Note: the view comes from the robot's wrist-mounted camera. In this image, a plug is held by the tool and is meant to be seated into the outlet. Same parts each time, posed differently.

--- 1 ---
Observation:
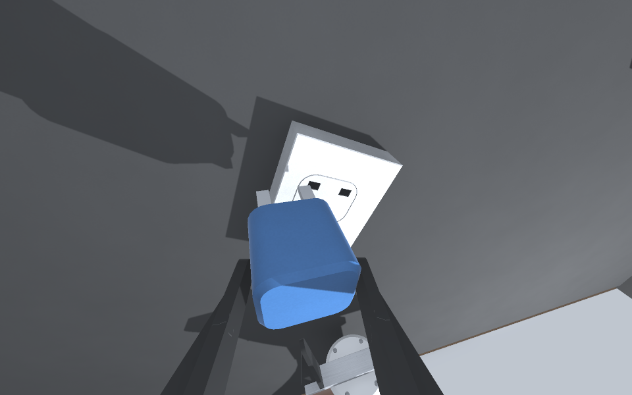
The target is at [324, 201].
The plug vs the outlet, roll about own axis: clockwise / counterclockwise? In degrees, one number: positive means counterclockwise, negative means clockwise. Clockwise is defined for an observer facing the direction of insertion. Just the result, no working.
19
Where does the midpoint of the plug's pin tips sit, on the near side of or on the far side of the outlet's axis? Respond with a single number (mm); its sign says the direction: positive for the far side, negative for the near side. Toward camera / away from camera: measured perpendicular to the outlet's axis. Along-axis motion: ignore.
-15
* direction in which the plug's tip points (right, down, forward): [-0.28, -0.59, 0.76]

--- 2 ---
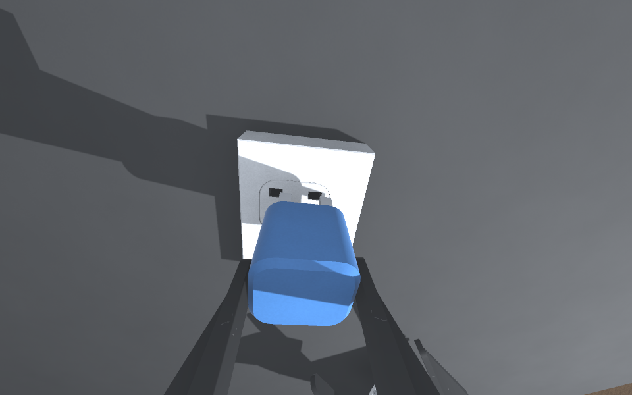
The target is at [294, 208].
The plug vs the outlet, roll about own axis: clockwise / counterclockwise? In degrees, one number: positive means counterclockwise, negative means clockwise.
-1
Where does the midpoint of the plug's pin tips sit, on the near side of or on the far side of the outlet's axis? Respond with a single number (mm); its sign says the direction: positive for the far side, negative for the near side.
0
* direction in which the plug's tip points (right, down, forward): [-0.05, -0.49, 0.87]
